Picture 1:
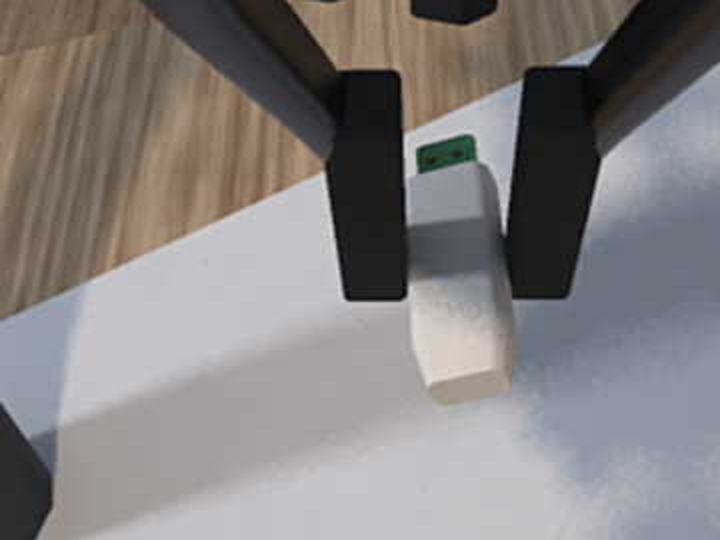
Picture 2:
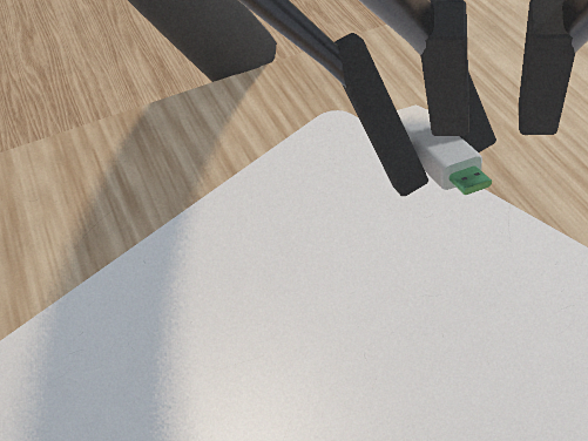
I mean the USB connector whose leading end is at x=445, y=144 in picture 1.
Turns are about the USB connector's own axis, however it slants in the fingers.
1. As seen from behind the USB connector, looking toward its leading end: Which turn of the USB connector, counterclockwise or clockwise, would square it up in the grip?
clockwise
